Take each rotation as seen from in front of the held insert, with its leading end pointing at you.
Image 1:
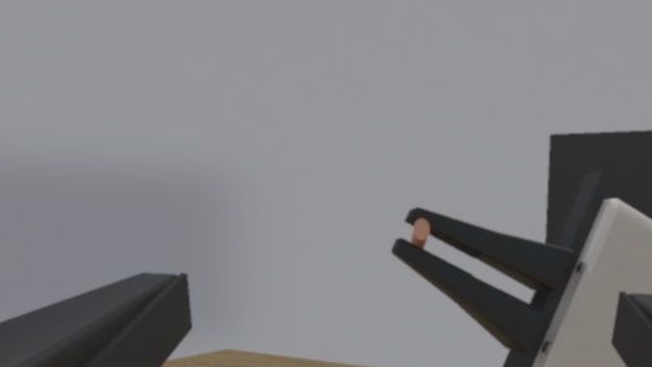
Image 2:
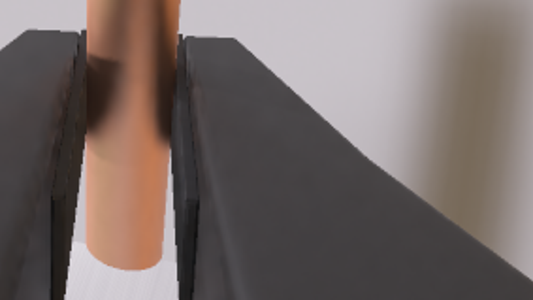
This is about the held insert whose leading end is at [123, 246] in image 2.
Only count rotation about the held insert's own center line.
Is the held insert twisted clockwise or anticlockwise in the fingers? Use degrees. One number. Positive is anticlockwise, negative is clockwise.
25
